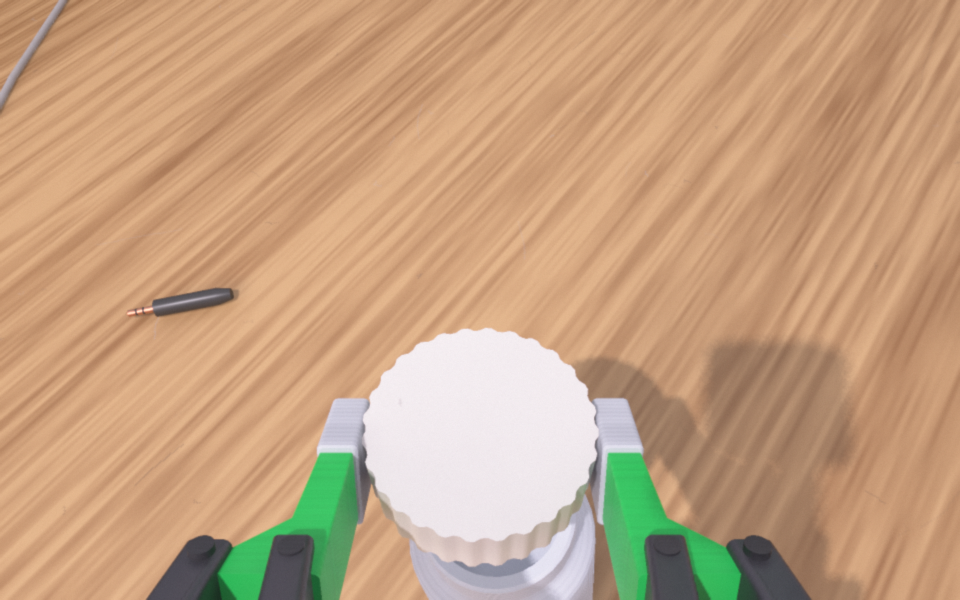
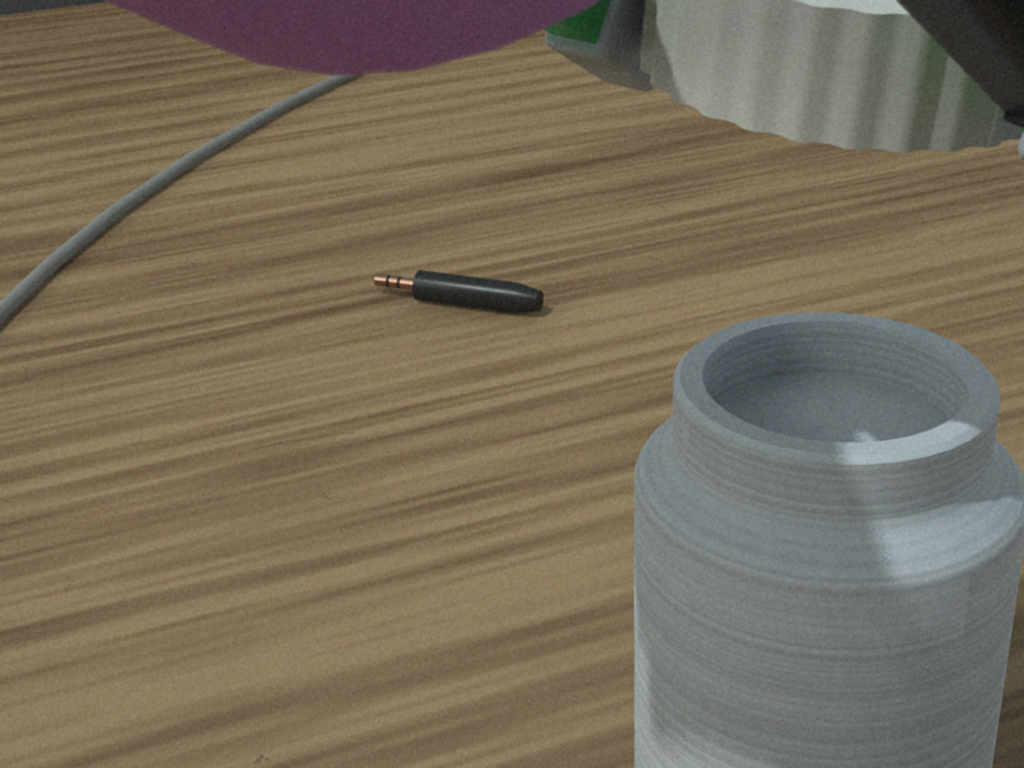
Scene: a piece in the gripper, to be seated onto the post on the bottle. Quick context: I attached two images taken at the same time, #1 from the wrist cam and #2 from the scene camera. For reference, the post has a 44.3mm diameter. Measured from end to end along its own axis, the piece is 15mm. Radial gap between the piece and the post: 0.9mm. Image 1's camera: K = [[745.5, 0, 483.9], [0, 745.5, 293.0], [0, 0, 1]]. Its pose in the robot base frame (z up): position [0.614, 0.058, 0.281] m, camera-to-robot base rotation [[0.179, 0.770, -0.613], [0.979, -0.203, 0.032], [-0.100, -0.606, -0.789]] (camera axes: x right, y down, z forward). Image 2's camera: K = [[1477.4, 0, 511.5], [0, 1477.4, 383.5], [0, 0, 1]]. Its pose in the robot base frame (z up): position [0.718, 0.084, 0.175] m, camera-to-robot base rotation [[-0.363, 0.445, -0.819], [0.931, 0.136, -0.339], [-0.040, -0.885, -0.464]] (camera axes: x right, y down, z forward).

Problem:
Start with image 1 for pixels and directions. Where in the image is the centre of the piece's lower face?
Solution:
(480, 455)
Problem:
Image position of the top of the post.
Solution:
(496, 510)
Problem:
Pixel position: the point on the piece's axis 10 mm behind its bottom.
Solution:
(480, 435)
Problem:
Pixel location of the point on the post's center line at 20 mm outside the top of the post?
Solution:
(489, 481)
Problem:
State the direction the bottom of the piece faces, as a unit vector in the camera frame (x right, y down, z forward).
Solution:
[0.00, 0.61, 0.79]
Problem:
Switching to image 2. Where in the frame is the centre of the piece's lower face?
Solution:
(845, 75)
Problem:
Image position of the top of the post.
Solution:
(833, 377)
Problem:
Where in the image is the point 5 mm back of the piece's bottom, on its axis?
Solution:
(852, 35)
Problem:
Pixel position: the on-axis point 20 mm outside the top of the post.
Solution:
(843, 242)
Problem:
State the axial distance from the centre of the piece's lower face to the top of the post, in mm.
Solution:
44
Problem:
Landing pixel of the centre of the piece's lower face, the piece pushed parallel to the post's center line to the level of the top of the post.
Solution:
(824, 388)
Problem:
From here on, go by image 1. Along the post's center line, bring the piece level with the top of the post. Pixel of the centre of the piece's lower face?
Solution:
(496, 523)
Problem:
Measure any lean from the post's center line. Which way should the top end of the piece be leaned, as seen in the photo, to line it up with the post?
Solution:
Left
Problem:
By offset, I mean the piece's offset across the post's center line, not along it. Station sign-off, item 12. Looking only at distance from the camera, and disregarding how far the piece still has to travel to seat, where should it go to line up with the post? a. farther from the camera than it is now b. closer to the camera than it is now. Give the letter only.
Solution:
a
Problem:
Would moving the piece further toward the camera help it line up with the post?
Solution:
No
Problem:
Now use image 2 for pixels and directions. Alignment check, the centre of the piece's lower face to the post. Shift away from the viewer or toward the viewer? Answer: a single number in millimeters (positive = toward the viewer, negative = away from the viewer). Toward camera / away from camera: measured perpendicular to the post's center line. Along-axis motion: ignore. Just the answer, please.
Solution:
-4
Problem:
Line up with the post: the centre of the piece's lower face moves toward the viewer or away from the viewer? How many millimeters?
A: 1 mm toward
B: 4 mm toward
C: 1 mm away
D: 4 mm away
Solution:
D
